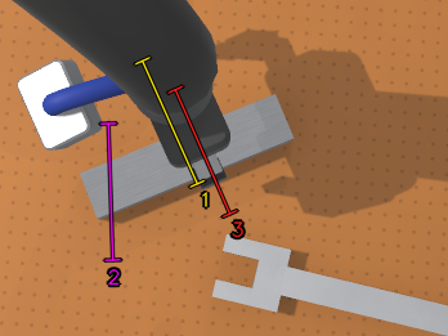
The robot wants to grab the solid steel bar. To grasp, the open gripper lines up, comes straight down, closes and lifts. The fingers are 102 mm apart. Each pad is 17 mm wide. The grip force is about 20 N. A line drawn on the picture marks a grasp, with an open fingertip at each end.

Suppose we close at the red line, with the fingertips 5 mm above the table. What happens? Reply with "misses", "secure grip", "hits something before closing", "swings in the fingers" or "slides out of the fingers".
secure grip
